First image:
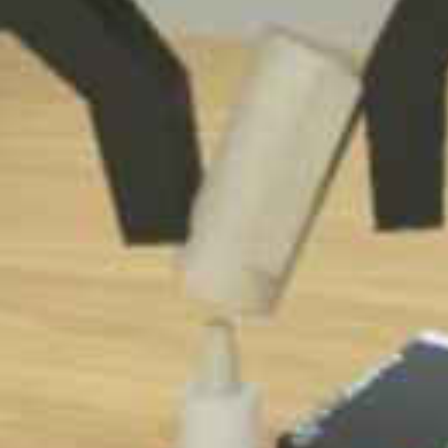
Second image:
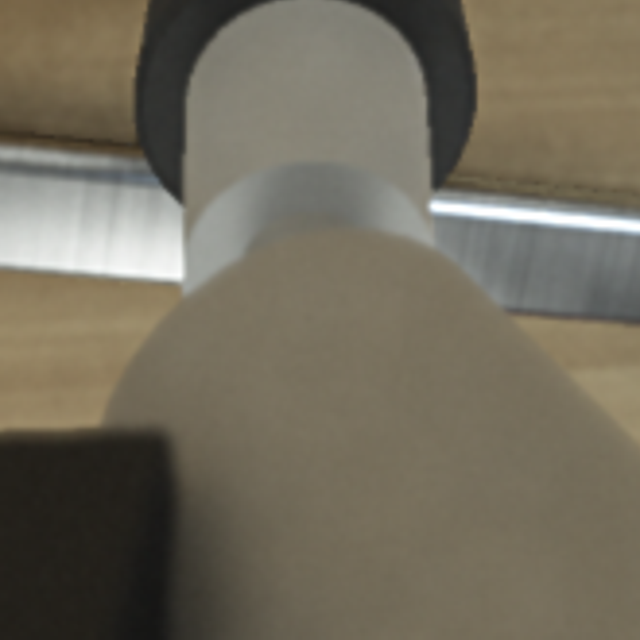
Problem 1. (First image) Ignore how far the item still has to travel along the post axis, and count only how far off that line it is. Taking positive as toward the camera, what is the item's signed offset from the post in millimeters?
-3 mm
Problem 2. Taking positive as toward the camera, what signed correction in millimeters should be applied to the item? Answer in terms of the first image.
+3 mm
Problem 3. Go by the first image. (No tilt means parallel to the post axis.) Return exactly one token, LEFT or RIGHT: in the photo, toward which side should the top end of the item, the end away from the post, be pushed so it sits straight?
LEFT
